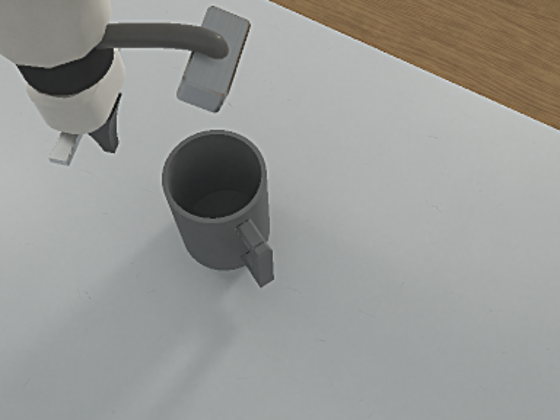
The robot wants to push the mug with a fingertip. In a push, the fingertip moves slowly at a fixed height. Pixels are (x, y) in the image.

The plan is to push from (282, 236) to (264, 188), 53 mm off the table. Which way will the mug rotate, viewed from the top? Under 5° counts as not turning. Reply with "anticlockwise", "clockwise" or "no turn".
anticlockwise
